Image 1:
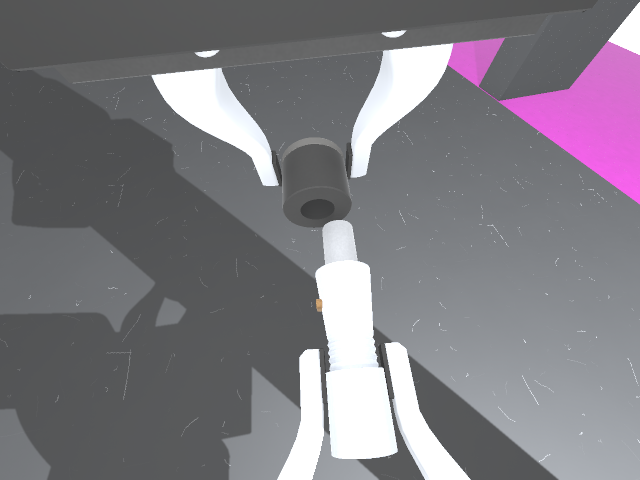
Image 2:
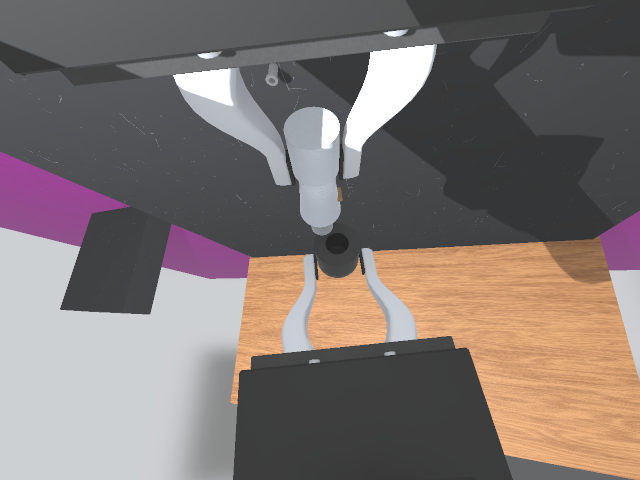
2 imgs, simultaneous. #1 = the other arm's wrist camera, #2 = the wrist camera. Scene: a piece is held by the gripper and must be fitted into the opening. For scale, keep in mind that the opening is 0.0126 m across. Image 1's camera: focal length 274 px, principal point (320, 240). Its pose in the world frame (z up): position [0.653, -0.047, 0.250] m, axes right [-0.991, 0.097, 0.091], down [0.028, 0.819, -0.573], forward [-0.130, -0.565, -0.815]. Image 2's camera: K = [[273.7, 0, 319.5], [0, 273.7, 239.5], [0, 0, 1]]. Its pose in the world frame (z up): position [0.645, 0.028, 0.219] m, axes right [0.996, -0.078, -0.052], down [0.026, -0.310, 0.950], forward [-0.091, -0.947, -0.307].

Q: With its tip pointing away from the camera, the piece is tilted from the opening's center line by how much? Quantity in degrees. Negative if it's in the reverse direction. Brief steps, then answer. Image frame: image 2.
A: If it were straight, the piece would be seen about 27° from end-on
It's seen about 26° from end-on
Its back end leans 27 - 26 = 1° toward the camera, so its tip points away from the camera
Answer: +1
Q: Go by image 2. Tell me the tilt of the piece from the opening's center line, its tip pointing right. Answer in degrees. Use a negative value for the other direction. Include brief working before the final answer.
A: Tip at (322, 225)
50 mm back along its center line: (316, 169)
If it were straight, that would be at (313, 167)
The difference has a component of 2.4 px right
At about 2.64 px/mm, that's 2.4 / 2.64 = 0.9 mm
Its back end leans asin(0.9 / 50) = 1° that way, so its tip points left
Answer: -1
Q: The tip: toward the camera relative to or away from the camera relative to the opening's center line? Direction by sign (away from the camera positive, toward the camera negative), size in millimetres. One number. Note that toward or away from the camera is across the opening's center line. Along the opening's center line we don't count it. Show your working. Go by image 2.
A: Image 2: tip at (322, 225), opening at (337, 243)
Image 1: tip at (337, 228), opening at (317, 209)
Let g be the gap along the axis, d the offset away from image 2's camera, and s the offset to the right in image 2
s ≈ -7.1 mm
In image 2 it looks 10.0 mm out along the axis: 0.38 g + 0.92 d + 0.06 s = 10.0
In image 1 it looks 8.0 mm out along the axis: 0.81 g + 0.58 d - 0.01 s = 8.0
Solving: g = 2.4 mm, d = 10.4 mm
Answer: +10.4
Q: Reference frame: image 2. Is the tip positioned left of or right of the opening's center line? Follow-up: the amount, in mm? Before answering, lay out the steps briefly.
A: Tip at (322, 225), opening at (337, 243)
Gap along the axis ≈ 2.4 mm
Pushed straight in, it lands at (322, 227)
Its miss has a component of 13.0 px left
Scale that way ≈ 1.83 px/mm
Offset = 13.0 / 1.83 = 7.1 mm
Answer: left, 7.1 mm
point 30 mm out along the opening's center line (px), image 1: (325, 287)
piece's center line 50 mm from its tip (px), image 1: (353, 366)
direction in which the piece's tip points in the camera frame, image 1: [-0.07, -0.86, 0.50]
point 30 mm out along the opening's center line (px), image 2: (335, 217)
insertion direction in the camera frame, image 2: [0.07, 0.40, 0.92]
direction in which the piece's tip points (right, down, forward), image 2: [0.05, 0.38, 0.92]
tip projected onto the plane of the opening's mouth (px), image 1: (336, 223)
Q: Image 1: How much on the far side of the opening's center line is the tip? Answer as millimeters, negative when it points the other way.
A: +10.6
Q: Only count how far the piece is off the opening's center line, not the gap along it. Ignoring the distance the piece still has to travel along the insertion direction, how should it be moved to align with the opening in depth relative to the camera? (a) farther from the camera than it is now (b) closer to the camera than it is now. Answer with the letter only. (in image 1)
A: b
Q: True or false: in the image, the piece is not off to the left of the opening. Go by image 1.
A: True
